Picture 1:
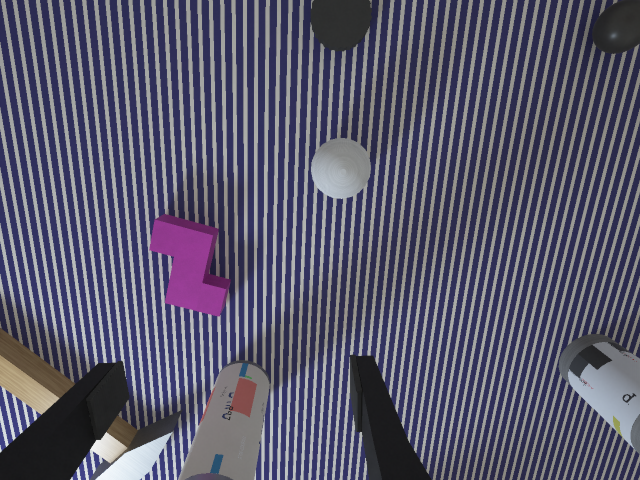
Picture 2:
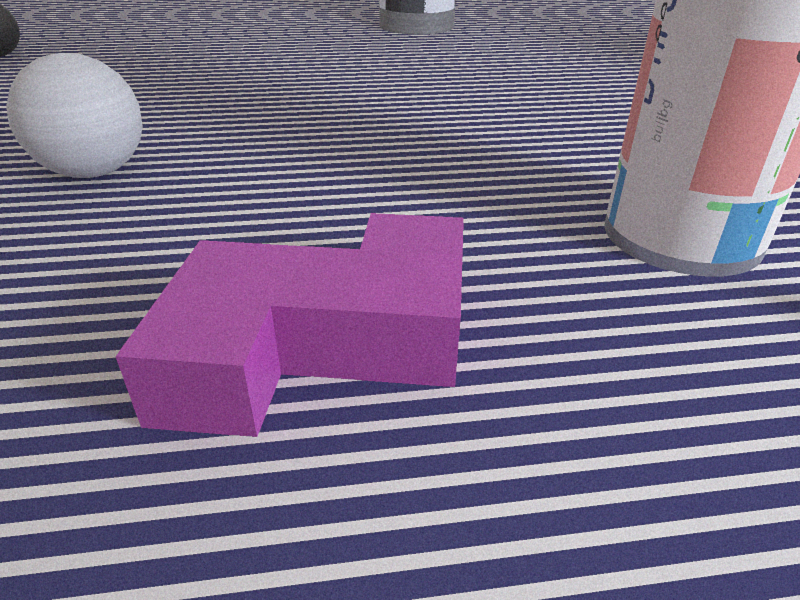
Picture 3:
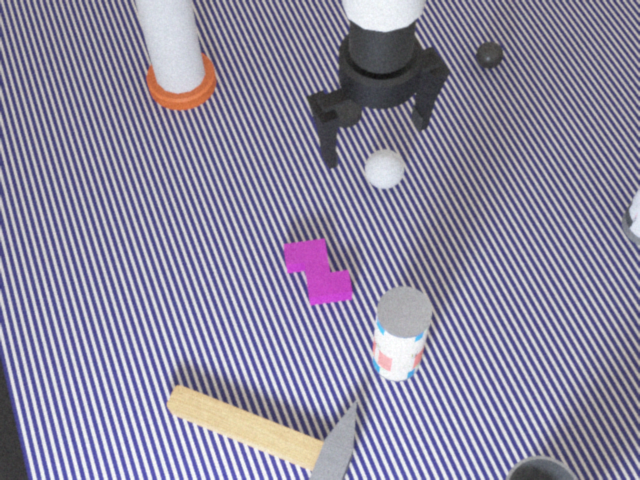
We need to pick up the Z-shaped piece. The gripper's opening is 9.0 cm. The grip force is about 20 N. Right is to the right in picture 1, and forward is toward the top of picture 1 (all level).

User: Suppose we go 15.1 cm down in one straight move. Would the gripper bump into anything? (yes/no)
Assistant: no
